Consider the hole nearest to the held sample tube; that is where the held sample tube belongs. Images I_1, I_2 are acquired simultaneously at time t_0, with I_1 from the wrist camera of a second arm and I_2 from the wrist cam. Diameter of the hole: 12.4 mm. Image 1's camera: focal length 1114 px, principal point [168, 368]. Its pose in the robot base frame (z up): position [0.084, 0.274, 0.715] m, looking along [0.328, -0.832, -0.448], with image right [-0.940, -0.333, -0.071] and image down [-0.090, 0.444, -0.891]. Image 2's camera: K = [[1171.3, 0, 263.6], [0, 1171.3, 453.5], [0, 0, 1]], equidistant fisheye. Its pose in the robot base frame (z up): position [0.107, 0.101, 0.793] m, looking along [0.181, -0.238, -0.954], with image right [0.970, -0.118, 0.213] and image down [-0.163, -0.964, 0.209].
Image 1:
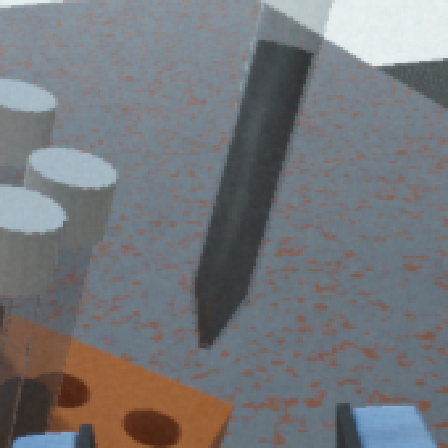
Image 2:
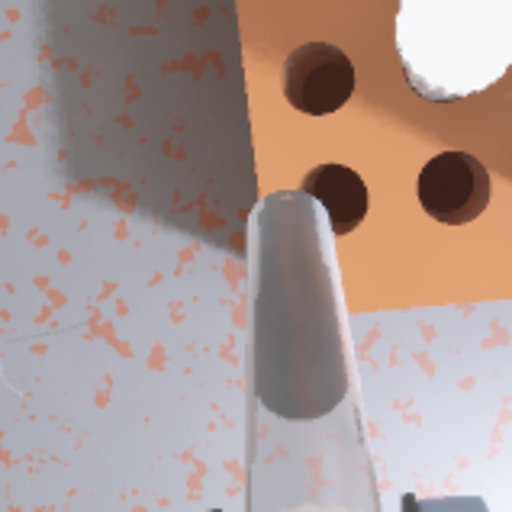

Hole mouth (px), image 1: [152, 428]
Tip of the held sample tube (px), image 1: [204, 346]
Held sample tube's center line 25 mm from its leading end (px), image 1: [239, 217]
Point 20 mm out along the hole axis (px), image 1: [176, 345]
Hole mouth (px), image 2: [331, 200]
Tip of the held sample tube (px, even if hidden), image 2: [286, 204]
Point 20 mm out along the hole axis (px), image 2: [324, 205]
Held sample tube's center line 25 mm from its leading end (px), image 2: [292, 267]
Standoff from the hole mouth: 23 mm
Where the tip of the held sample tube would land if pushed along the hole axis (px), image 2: [299, 199]
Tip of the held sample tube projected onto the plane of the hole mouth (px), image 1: [175, 440]
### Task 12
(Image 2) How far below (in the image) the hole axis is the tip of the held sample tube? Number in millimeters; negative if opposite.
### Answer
0
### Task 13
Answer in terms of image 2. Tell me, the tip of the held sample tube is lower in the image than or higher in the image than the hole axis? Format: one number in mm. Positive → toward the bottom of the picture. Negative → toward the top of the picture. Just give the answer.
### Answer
0
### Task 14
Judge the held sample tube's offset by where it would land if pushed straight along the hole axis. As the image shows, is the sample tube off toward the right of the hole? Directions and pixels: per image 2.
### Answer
No
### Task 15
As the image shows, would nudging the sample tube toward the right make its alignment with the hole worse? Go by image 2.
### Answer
No
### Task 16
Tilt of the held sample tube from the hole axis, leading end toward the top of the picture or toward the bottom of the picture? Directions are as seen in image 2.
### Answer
Up
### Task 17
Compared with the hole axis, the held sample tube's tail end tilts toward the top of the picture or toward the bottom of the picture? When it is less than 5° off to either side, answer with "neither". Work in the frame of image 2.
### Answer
Down
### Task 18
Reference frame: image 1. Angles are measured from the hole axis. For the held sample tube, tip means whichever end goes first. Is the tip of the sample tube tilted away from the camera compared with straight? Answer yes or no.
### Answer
no
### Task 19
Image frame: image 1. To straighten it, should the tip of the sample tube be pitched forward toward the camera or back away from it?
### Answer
The tip should be pitched back away from the camera.
